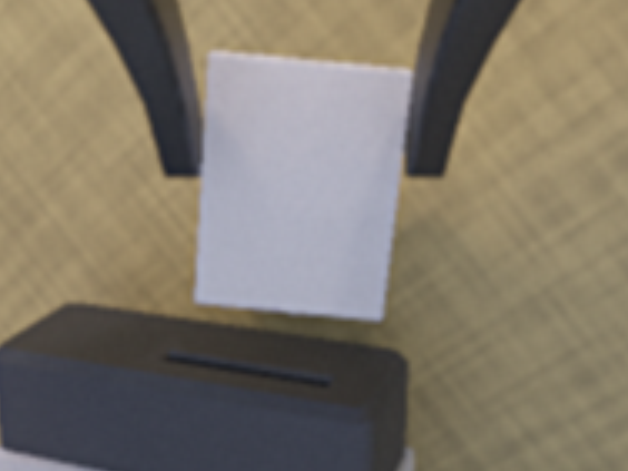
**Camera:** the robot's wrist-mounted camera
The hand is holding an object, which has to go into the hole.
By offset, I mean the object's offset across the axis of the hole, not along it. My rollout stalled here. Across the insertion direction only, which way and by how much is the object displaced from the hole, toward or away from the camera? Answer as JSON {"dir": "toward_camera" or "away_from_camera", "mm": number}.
{"dir": "toward_camera", "mm": 4.9}
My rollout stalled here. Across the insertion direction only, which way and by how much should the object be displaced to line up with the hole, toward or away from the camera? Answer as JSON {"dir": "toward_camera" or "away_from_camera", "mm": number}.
{"dir": "away_from_camera", "mm": 4.9}
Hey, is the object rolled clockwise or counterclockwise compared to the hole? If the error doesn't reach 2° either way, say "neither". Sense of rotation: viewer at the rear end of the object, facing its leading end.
counterclockwise
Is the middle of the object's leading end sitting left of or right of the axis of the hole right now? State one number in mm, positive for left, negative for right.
-6.0
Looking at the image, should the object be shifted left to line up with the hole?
Yes
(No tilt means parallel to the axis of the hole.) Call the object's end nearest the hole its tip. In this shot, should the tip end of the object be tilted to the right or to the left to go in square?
It should be tilted to the right.
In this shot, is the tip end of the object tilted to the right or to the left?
It's tilted to the left.
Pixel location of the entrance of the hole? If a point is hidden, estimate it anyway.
(244,368)
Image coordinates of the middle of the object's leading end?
(288,308)
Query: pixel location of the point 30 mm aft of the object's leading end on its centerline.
(309,78)
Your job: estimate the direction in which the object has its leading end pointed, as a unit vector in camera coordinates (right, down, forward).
[-0.09, 0.94, 0.33]
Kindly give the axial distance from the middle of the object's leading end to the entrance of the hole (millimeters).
10.7 mm
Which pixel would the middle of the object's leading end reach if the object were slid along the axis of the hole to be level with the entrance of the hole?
(289,383)
